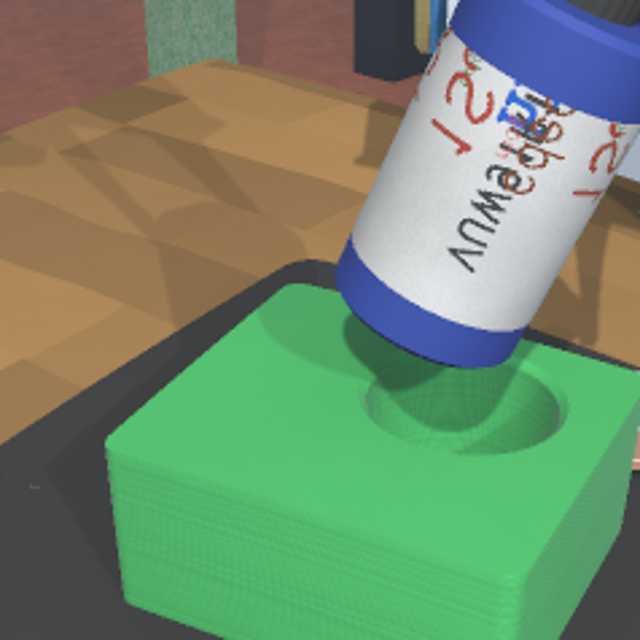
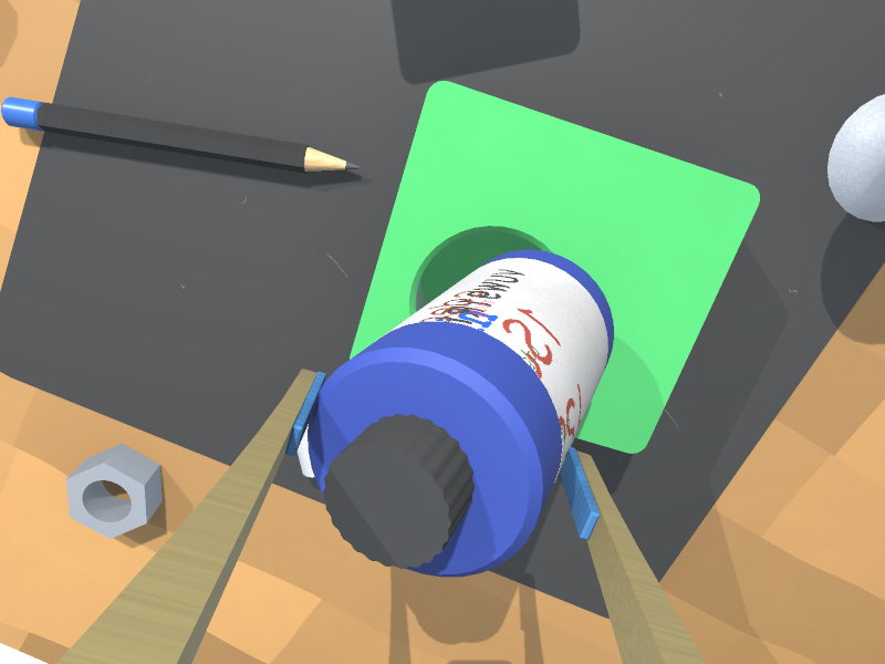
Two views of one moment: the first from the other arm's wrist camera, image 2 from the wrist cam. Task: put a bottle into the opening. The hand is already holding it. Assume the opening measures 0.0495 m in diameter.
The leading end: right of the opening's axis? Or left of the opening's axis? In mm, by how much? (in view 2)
right, 11.1 mm
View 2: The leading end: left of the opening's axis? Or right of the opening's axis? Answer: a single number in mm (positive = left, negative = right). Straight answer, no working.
-11.1
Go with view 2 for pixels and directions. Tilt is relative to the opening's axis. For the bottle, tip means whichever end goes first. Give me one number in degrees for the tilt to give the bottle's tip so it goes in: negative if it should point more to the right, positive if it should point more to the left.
+20°
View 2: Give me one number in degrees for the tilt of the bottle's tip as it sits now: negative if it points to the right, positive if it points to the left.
-20°
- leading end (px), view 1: [422, 312]
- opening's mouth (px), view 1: [463, 396]
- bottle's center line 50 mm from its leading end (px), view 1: [510, 141]
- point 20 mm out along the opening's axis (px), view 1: [468, 327]
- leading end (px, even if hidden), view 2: [533, 327]
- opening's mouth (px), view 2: [490, 306]
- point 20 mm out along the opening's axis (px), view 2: [494, 326]
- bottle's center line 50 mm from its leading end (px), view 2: [479, 392]
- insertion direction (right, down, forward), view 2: [0.00, -0.33, 0.94]
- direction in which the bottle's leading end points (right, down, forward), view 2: [0.36, -0.31, 0.88]
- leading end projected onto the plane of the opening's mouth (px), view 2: [525, 304]
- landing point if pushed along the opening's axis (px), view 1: [418, 392]
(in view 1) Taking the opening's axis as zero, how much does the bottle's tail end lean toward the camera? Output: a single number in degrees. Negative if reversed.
1
